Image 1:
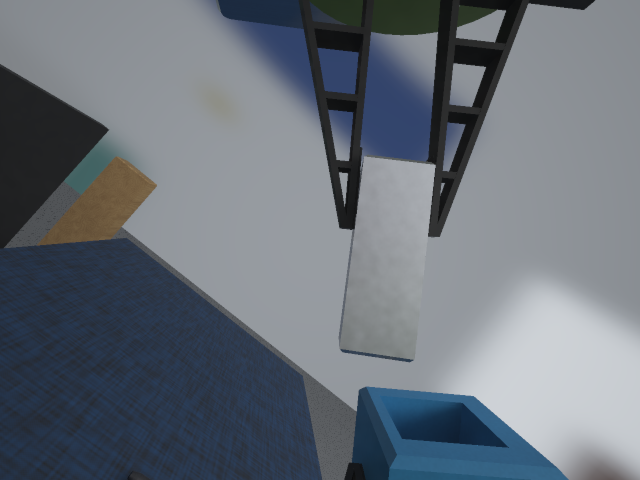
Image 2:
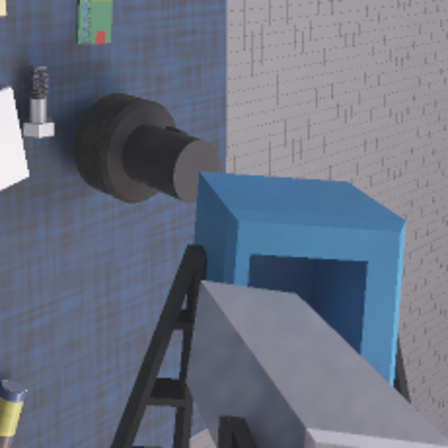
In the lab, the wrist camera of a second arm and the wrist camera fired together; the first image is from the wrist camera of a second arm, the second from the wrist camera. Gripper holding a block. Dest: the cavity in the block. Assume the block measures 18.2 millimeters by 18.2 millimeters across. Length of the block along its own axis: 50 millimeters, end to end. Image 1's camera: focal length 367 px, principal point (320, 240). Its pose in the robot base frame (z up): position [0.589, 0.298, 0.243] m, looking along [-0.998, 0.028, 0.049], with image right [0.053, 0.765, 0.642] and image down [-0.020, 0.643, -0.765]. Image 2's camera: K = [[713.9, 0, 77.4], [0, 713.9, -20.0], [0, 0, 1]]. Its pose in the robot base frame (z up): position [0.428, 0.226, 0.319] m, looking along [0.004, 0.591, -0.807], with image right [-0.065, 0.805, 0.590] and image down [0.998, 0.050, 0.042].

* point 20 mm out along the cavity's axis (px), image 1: (443, 340)
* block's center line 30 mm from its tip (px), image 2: (304, 425)
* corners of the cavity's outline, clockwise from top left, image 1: (379, 395), (462, 402), (509, 447), (401, 438)
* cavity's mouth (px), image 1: (436, 418)
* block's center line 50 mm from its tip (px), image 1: (394, 169)
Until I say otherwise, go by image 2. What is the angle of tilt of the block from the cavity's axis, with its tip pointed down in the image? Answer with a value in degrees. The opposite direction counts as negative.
3.6
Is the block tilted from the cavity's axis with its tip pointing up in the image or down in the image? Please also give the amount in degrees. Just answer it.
down, 3.6°
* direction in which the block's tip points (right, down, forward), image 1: [-0.14, 0.99, -0.10]
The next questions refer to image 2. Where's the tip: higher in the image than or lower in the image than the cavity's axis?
higher
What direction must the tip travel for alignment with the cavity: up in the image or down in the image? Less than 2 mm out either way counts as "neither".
down
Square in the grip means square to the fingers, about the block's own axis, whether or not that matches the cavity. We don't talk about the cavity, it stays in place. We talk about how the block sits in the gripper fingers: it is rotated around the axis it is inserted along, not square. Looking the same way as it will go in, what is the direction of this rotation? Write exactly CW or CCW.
CW
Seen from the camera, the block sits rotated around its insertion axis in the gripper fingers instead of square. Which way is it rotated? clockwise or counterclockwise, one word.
clockwise
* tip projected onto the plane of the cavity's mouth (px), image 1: (366, 408)
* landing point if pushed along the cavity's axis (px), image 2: (220, 299)
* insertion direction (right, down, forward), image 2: [-0.04, 0.00, 1.00]
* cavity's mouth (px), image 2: (304, 317)
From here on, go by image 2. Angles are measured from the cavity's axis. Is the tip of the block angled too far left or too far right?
Too far left
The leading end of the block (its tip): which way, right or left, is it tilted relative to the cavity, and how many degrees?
Left, 2.4°
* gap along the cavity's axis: 15.1 mm
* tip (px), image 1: (372, 350)
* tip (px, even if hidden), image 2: (240, 335)
